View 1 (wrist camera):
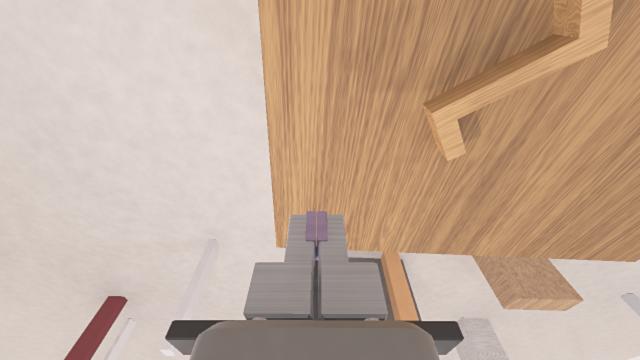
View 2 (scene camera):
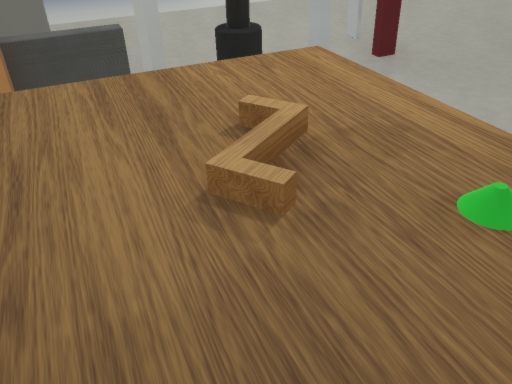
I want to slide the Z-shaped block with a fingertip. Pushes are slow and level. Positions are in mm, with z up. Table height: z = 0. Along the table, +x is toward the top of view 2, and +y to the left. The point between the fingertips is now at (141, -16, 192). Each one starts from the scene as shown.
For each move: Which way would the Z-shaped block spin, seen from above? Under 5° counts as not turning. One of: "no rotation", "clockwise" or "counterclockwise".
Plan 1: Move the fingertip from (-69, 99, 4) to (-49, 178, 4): clockwise
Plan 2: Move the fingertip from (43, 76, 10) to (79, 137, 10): counterclockwise
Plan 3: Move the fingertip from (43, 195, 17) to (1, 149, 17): counterclockwise
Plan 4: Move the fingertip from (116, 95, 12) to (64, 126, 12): no rotation
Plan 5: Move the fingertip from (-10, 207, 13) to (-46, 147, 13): counterclockwise
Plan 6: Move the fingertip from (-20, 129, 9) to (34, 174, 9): clockwise
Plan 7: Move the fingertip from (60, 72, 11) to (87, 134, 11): counterclockwise
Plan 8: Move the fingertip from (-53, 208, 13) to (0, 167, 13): no rotation
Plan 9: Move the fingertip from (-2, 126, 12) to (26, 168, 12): clockwise
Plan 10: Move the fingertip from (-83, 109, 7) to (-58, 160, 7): clockwise
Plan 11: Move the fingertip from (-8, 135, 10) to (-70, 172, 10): clockwise
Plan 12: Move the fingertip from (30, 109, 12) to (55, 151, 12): counterclockwise
